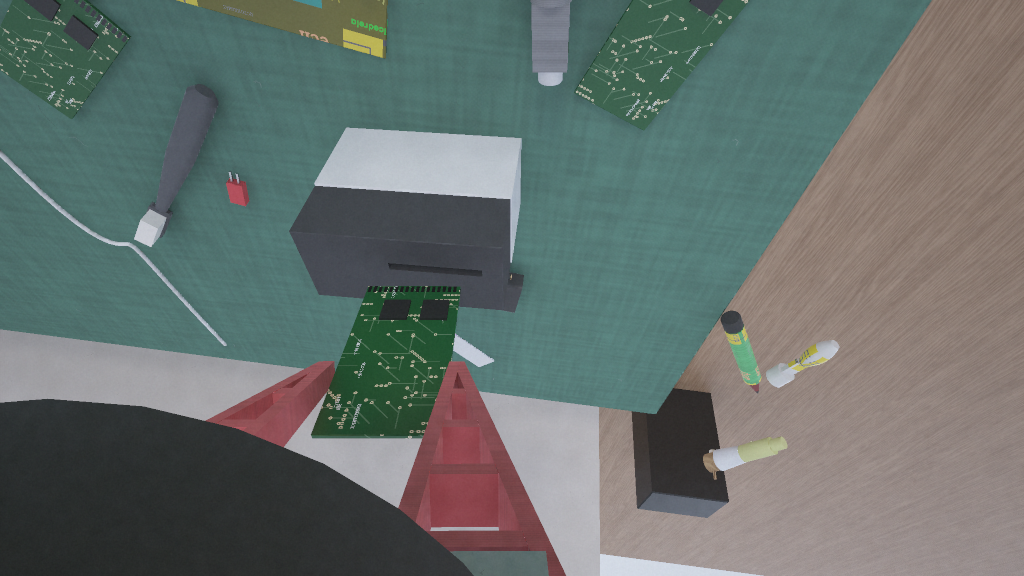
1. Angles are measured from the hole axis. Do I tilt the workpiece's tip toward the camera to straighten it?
Yes.
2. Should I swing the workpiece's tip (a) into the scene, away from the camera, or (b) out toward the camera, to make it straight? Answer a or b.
b
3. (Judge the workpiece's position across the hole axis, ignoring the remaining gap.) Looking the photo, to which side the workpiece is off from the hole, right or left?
Left
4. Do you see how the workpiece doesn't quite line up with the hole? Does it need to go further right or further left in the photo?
It needs to go further right.
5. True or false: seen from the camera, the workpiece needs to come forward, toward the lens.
True
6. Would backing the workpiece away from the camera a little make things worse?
Yes
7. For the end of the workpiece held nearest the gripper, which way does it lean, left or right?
right
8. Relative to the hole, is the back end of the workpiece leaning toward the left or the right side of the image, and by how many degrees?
Toward the right side, 1.8 degrees
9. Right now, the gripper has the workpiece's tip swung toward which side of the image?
Left
